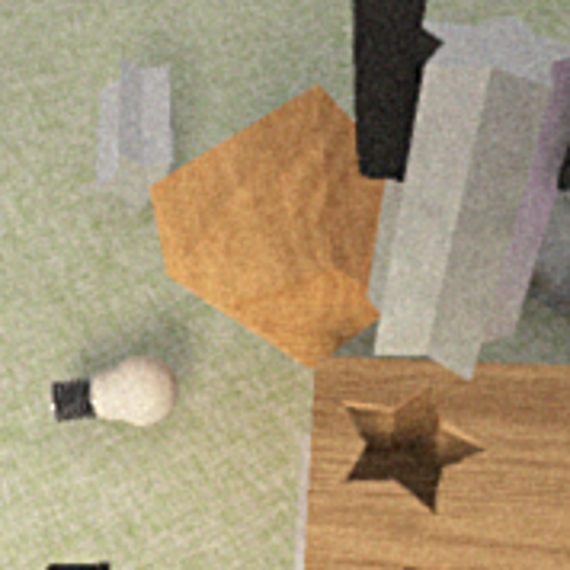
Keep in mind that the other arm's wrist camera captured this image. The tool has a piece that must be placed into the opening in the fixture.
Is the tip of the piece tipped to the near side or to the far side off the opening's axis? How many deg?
Near side, 13°
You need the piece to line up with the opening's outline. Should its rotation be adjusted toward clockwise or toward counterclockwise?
It should be adjusted toward clockwise.
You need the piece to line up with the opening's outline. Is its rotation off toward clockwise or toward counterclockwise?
It's off toward counterclockwise.
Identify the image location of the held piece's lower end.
[434, 328]
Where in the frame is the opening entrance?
[407, 443]
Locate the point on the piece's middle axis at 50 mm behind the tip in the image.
[486, 103]
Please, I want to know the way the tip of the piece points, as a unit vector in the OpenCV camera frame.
[-0.05, 0.75, 0.66]
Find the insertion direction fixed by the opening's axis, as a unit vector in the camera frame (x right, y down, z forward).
[0.05, 0.60, 0.80]
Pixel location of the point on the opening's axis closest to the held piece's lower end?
[426, 332]
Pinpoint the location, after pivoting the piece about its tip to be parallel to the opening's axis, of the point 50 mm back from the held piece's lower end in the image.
[467, 138]
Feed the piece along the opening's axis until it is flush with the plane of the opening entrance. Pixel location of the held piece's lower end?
[414, 440]
